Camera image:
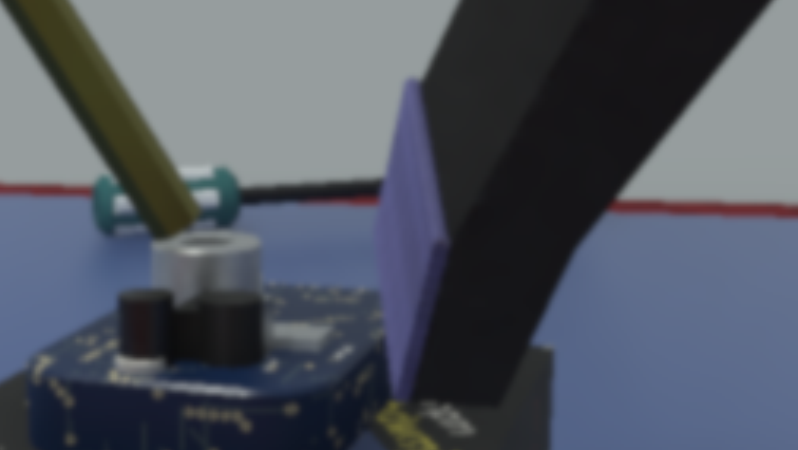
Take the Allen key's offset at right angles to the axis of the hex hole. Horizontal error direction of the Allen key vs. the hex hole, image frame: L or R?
L
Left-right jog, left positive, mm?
-3.4 mm
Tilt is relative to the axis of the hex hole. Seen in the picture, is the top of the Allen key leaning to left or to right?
left
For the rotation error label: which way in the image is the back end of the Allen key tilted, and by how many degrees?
Left, 31°
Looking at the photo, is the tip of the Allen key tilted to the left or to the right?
To the right.
